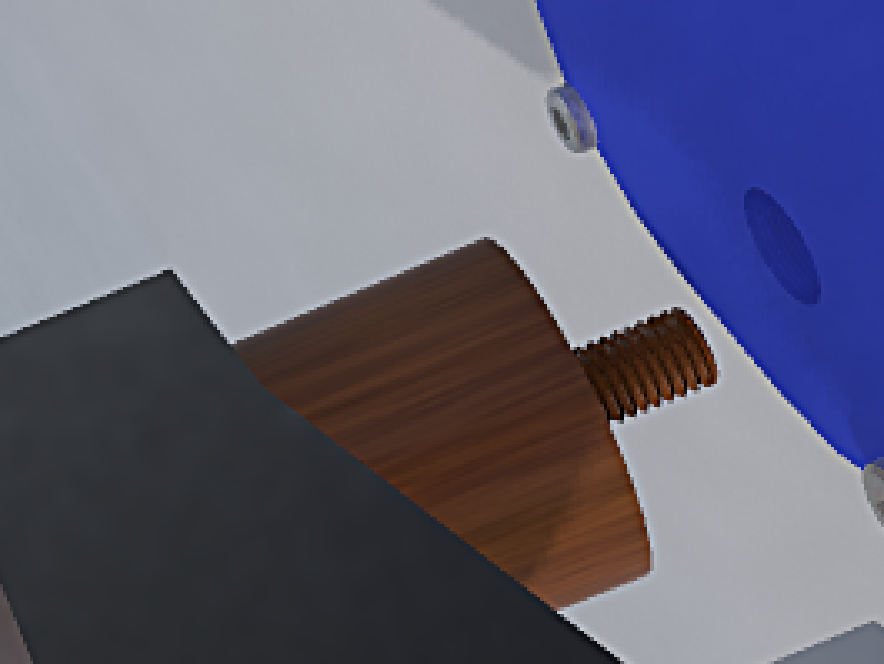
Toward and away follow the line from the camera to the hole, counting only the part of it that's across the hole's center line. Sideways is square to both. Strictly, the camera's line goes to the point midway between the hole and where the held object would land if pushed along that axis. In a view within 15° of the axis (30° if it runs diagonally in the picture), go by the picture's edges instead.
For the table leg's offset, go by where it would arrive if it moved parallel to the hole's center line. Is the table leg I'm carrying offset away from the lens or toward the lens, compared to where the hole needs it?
It's offset away from the lens.

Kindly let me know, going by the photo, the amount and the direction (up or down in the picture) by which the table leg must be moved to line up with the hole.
Up, 3.6 mm

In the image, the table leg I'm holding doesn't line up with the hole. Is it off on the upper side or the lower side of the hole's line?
lower

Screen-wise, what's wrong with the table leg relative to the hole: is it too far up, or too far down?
It's too far down on the screen.
